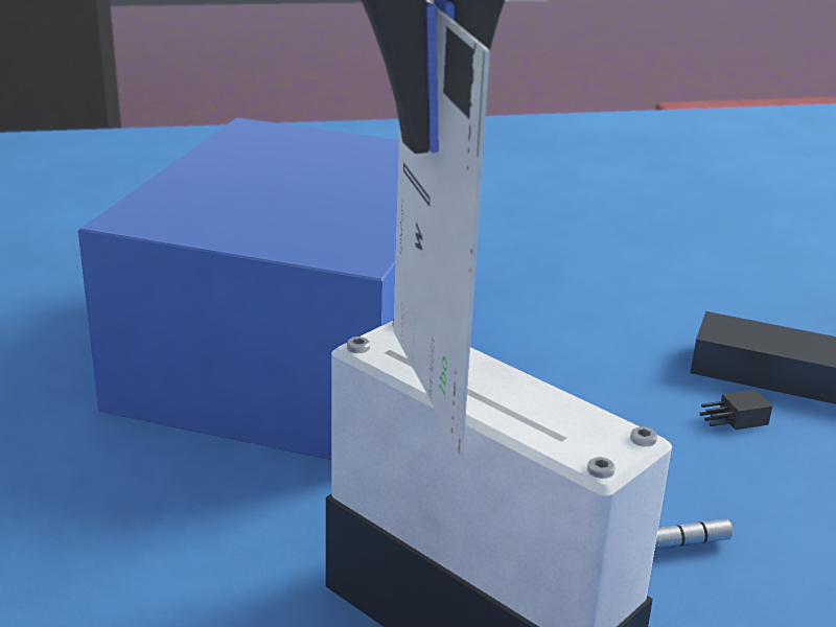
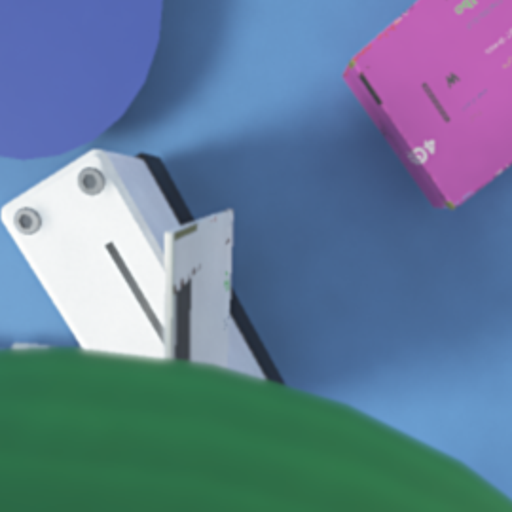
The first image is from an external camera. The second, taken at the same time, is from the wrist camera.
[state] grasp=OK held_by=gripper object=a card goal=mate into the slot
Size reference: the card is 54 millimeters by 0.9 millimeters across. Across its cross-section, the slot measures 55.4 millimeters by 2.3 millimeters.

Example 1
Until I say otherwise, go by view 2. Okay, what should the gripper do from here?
Twist the card 32 degrees counterclockwise, as seen from its tail end. Move the card 13 mm left and 5 mm toward the bottom of the picture. Then slide it straight in.
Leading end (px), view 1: [425, 388]
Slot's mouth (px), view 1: [470, 393]
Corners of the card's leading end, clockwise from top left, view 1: [394, 335], [398, 335], [461, 451], [457, 451]
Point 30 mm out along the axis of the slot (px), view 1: [478, 280]
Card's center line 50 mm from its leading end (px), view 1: [434, 185]
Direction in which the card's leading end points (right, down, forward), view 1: [-0.04, 0.88, 0.47]
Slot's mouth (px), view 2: [172, 350]
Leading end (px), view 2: [226, 337]
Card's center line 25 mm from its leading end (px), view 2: [216, 363]
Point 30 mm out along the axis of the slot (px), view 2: [149, 384]
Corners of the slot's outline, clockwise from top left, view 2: [103, 245], [112, 240], [234, 447], [226, 451]
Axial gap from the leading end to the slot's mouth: 6 mm
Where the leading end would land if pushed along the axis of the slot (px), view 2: [228, 332]
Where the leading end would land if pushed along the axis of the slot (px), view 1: [424, 411]
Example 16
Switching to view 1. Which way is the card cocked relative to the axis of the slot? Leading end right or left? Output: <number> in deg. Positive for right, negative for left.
0
